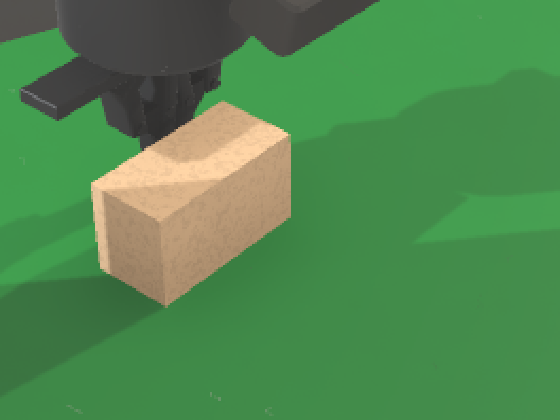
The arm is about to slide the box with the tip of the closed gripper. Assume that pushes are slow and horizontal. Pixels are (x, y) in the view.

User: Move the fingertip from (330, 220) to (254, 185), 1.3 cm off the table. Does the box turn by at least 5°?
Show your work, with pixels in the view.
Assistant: In the view, it goes mostly left.
The center of mass is at (195, 200). Projected to the push's height, it's at (195, 215).
The push's line passes above the center of mass.
Pushing left, above the center of mass, turns it counterclockwise.
Answer: Yes
